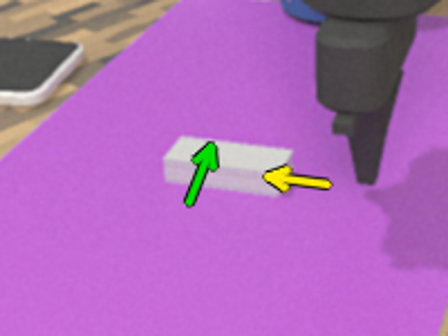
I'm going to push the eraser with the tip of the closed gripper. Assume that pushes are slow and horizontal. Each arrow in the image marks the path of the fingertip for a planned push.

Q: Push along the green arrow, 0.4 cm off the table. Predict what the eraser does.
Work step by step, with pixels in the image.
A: The push goes from (189, 202) to (211, 147).
In the image, it goes mostly up.
The center of mass is at (229, 165).
The push's line passes left of the center of mass.
Pushing up, left of the center of mass, turns it clockwise.
Answer: It slides, and turns clockwise by about 55° (seen from above).
